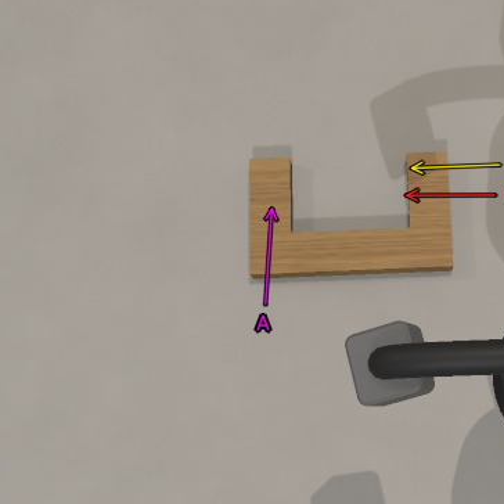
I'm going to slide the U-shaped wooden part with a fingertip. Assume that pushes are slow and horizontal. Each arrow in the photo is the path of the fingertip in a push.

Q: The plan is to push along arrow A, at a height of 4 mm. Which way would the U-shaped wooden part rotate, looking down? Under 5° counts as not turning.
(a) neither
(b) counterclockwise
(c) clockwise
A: c
